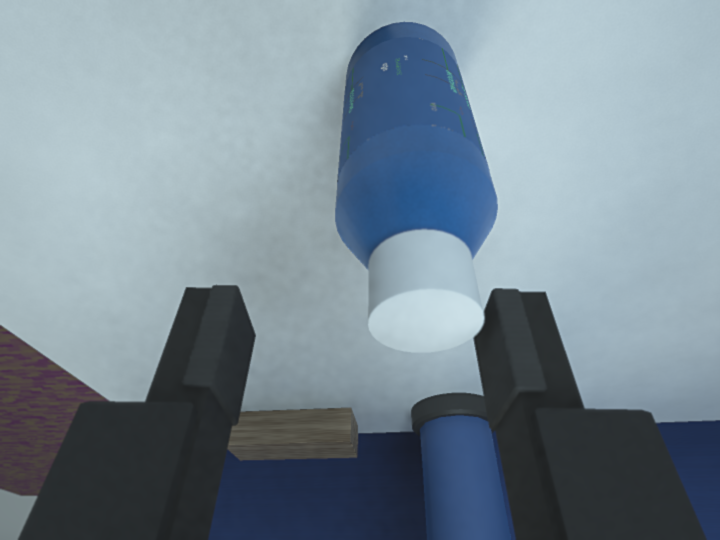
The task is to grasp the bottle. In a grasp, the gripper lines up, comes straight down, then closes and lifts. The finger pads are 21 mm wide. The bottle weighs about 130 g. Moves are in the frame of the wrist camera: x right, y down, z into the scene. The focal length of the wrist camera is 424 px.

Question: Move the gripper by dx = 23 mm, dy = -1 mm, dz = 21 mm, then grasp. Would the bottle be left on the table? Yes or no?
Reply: Yes
